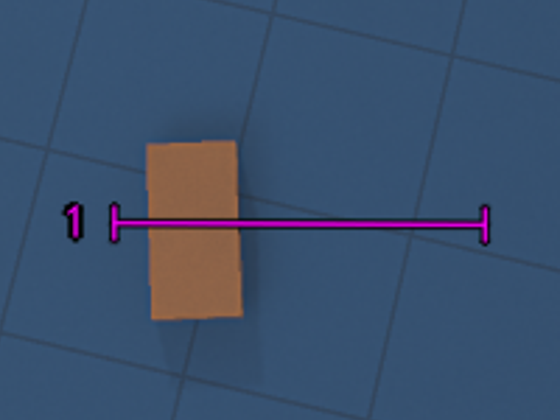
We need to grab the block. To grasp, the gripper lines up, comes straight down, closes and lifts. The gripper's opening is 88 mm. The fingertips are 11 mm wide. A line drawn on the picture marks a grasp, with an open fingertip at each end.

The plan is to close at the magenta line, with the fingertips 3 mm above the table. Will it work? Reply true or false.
true
